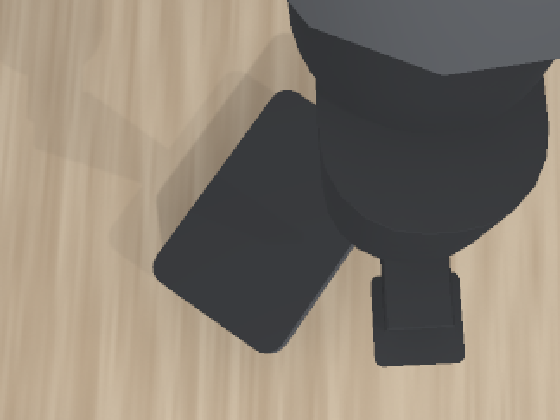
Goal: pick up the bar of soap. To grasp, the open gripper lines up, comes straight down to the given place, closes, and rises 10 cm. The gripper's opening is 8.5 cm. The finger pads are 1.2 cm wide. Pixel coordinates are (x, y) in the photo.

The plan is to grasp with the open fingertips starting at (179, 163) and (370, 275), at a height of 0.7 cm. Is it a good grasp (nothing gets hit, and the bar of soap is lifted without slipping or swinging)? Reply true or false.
true
